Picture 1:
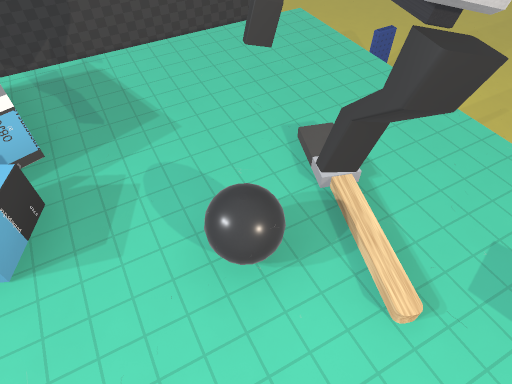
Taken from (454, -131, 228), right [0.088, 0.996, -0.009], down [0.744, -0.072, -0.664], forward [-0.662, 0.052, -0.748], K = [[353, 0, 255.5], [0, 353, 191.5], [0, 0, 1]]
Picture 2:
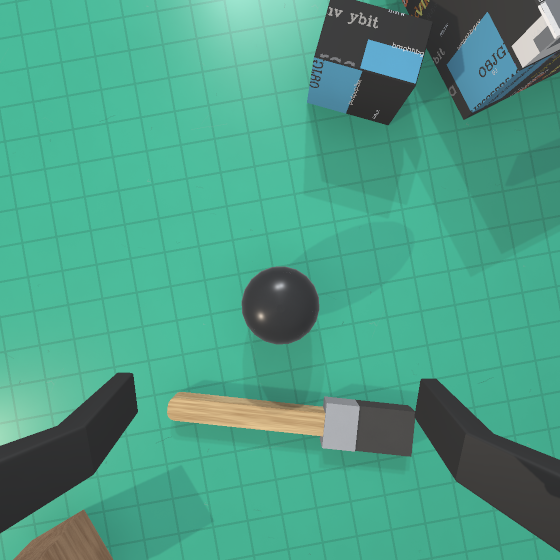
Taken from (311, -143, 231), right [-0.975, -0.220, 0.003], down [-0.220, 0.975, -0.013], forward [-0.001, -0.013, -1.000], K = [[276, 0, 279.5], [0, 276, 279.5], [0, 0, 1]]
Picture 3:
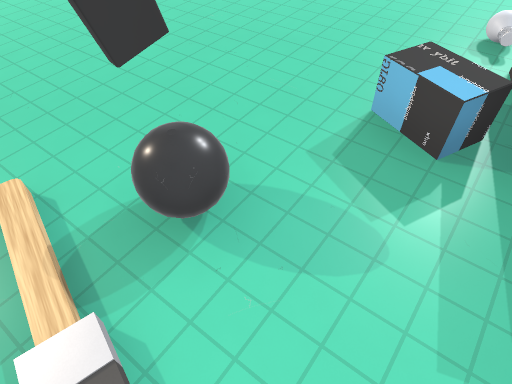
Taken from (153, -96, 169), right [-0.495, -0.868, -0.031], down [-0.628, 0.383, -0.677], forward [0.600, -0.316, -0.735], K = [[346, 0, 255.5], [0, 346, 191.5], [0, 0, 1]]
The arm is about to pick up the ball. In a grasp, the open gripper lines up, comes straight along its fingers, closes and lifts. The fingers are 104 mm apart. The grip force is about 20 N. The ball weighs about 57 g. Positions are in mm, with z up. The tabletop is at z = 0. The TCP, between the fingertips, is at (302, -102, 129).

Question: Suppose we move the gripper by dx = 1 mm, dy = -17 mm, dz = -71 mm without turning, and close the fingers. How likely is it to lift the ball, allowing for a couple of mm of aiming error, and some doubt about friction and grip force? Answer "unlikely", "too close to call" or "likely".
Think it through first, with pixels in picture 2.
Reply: Open fingertips: (199, 320) and (365, 324)
Their height above the table: 57 mm
Way in: clear.
Between the pads: nothing. They close 2 mm short of it.
Answer: unlikely

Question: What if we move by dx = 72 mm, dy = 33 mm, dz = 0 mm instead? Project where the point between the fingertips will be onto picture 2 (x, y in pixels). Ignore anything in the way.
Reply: (66, 442)

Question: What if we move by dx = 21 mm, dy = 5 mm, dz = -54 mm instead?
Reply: (239, 356)
